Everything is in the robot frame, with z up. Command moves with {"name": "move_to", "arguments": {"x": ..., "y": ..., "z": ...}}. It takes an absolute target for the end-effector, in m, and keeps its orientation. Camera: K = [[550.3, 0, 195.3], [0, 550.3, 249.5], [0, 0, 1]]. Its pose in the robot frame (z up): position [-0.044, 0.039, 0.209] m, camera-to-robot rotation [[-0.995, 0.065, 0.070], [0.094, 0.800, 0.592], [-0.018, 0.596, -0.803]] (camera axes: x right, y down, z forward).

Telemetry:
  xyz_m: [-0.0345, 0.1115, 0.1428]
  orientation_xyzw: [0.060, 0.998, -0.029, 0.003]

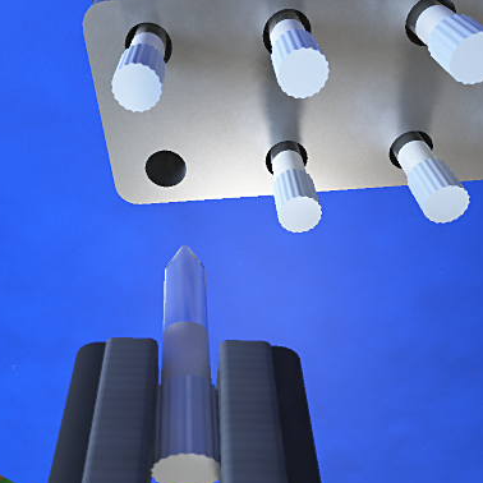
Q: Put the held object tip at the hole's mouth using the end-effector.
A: {"name": "move_to", "arguments": {"x": -0.0270, "y": 0.1153, "z": 0.0978}}

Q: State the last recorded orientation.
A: [0.060, 0.998, -0.029, 0.003]

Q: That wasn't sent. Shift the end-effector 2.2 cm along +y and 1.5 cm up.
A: {"name": "move_to", "arguments": {"x": -0.0345, "y": 0.1335, "z": 0.1578}}
